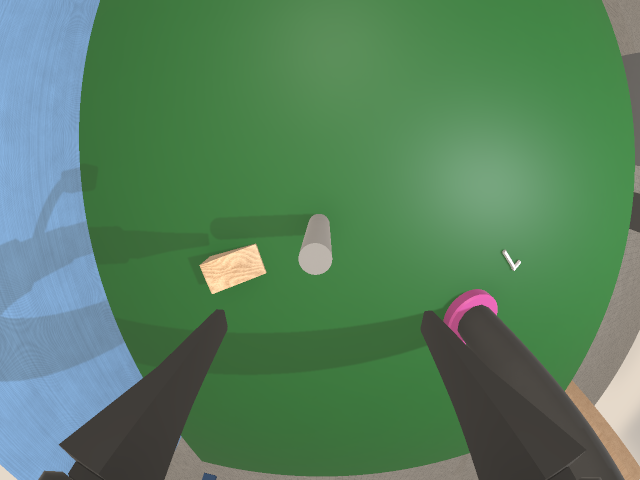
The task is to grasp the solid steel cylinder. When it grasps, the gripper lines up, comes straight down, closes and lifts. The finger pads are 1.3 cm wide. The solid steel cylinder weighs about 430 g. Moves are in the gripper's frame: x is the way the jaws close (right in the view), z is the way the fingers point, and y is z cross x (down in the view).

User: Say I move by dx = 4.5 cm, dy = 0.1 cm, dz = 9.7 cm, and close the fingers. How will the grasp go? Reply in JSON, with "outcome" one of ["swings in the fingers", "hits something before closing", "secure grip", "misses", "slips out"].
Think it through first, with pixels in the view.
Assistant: Open fingertips: (318, 257) and (430, 256)
Their height above the table: 8.8 cm
Way in: a finger hits the solid steel cylinder at (313, 274).
Answer: {"outcome": "hits something before closing"}
